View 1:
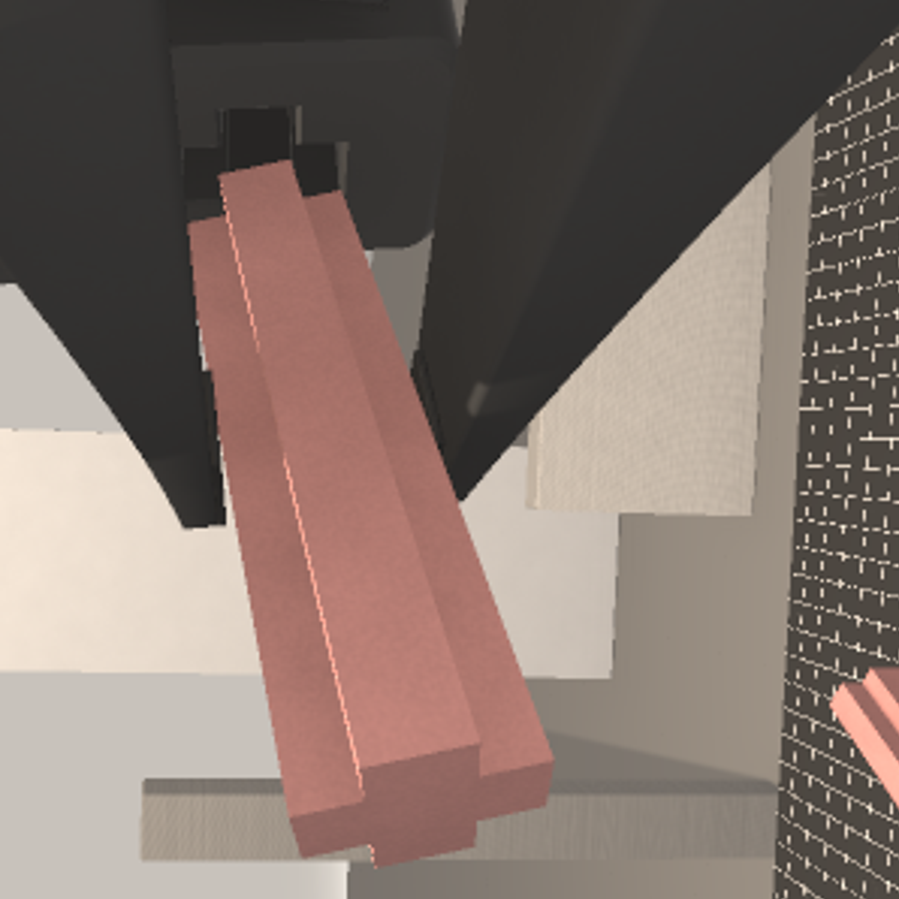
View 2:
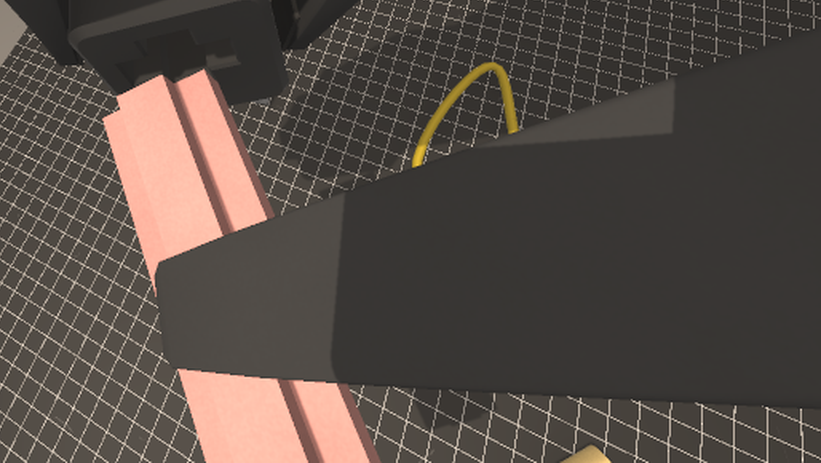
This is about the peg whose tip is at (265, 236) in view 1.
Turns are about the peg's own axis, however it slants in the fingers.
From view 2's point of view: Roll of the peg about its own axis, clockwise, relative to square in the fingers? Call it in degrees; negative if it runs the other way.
-6
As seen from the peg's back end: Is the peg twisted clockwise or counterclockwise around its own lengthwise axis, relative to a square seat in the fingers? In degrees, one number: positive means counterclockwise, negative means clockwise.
6
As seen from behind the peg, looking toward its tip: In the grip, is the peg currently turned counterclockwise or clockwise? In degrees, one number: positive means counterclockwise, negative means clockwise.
6
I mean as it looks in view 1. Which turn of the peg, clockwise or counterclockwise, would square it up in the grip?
Clockwise
